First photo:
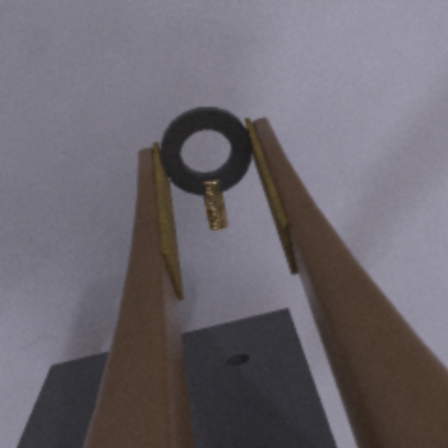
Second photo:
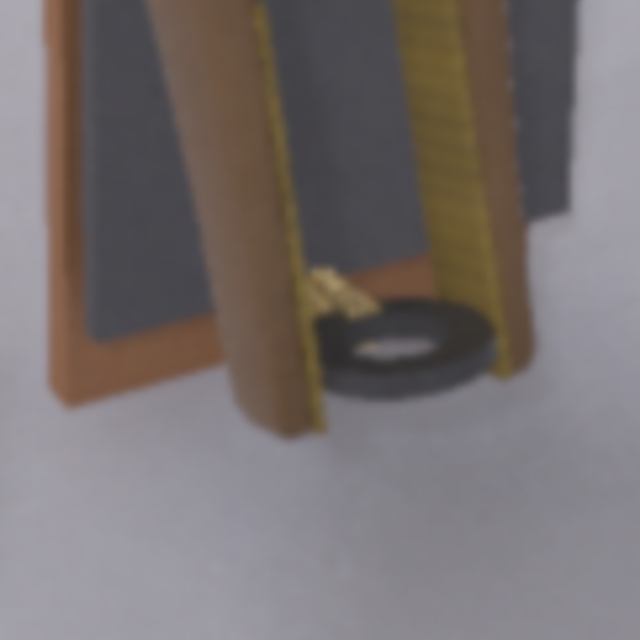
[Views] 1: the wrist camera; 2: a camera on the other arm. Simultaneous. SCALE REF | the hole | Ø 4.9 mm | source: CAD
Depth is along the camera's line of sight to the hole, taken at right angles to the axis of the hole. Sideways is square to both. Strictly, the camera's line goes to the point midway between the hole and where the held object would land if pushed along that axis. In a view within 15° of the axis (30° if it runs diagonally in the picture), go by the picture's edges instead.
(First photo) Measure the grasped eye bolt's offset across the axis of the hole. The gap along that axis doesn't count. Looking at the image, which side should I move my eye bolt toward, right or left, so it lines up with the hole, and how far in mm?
Left, 3.6 mm
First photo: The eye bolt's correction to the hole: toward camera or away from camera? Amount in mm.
Toward camera, 1.0 mm.
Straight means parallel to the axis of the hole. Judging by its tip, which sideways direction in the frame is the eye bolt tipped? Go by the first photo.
Left
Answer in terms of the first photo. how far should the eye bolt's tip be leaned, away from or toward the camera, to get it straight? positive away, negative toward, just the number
-13°
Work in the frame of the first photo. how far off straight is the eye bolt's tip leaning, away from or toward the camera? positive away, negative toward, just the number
+13°
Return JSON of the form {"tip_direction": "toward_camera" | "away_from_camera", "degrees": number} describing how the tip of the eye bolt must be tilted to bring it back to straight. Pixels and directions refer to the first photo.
{"tip_direction": "toward_camera", "degrees": 13}
